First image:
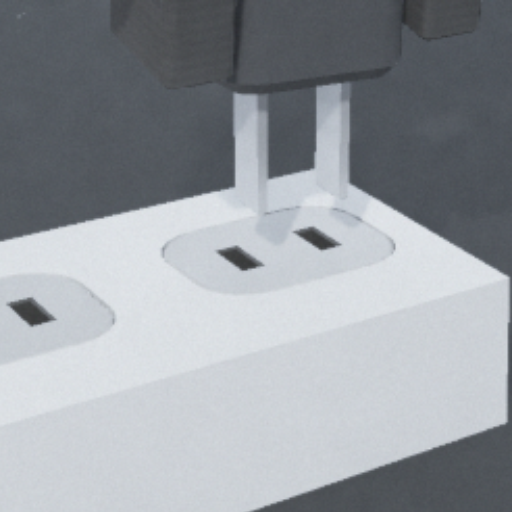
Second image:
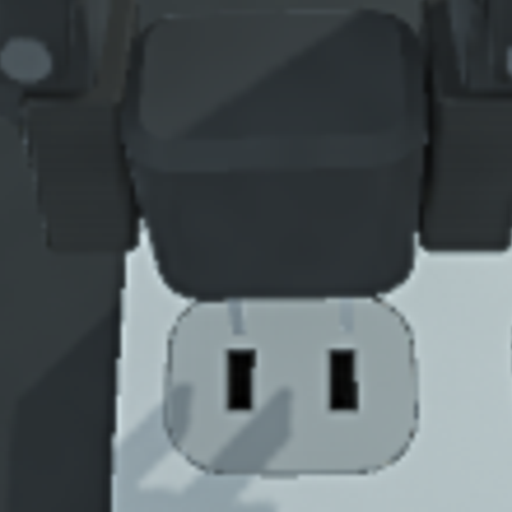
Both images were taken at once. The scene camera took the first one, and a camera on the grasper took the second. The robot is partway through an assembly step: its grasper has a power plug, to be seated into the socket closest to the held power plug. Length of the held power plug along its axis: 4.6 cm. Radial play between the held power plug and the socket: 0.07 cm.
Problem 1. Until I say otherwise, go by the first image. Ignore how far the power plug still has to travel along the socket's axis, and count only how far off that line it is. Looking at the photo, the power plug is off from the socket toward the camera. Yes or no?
Yes
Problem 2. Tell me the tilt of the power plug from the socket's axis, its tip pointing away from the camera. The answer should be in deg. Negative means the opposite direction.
0
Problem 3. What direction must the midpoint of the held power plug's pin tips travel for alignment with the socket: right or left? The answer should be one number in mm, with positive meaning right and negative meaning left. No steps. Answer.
-2.2
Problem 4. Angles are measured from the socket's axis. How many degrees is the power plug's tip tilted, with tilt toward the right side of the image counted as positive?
-3°
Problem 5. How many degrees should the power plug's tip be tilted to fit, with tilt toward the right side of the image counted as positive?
3°
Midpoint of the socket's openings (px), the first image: (278, 248)
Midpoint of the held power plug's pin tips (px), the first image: (292, 200)
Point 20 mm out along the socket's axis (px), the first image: (270, 113)
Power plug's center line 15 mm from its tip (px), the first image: (292, 94)
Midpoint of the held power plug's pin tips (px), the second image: (293, 312)
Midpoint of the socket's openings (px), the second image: (291, 380)
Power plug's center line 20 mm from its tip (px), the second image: (285, 225)
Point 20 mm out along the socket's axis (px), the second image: (292, 309)
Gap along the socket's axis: 9.1 mm
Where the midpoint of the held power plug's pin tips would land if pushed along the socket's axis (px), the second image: (292, 343)
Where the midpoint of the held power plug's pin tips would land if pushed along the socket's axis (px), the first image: (295, 260)
